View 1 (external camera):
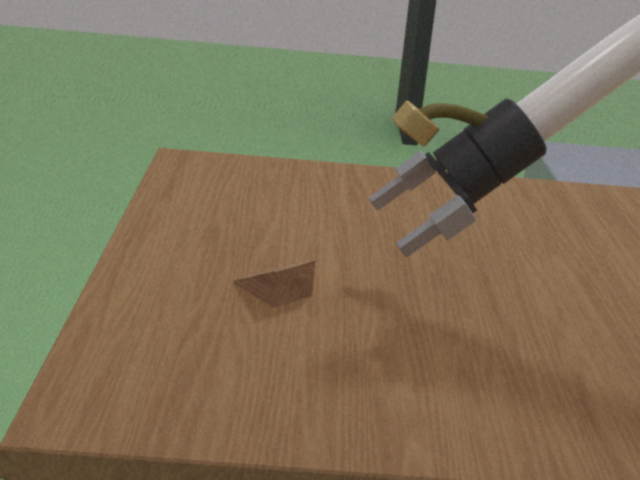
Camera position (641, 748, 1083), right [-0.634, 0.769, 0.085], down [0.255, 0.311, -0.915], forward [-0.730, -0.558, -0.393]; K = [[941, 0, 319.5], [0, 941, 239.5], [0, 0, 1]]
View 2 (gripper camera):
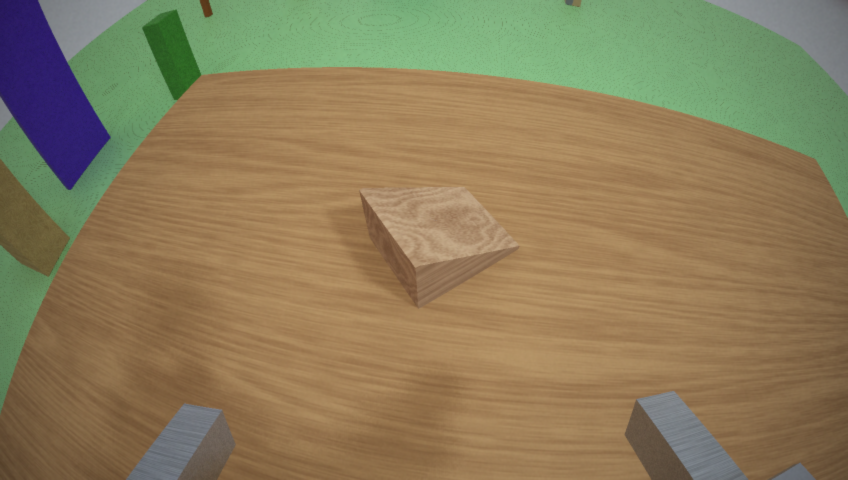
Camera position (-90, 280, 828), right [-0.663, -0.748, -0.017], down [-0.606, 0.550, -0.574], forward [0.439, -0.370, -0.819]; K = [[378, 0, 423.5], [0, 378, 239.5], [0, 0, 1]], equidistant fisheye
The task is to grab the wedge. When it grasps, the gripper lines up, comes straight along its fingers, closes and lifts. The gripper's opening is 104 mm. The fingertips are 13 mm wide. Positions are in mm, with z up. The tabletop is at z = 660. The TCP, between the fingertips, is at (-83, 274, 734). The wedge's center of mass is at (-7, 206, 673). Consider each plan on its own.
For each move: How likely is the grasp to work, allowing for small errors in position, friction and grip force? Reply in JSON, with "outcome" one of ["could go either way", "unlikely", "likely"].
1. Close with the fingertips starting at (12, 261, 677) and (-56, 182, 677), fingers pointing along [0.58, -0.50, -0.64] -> {"outcome": "unlikely"}
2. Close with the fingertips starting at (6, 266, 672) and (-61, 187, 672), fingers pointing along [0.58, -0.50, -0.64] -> {"outcome": "unlikely"}
